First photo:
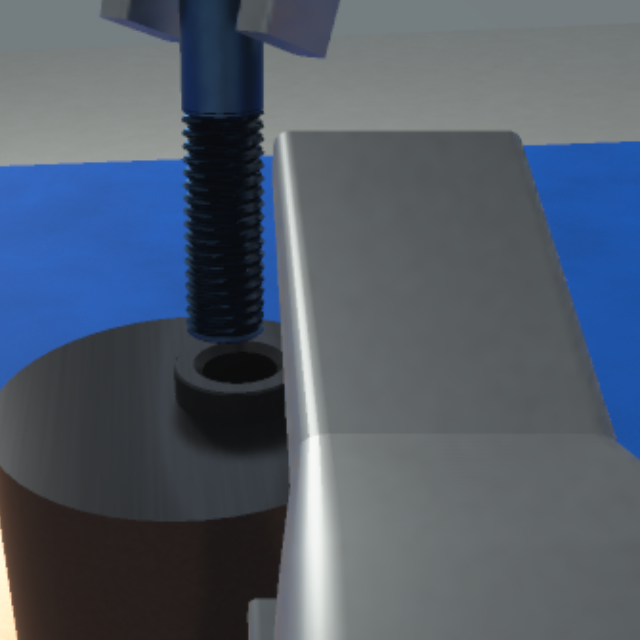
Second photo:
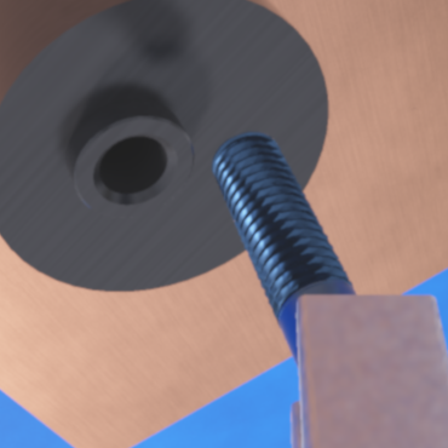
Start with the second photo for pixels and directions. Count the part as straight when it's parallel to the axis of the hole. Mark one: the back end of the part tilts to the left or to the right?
left
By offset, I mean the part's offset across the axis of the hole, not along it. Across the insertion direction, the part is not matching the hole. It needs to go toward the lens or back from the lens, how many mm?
Back from the lens, 3.2 mm.
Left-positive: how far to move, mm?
17.3 mm
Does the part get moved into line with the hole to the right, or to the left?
left
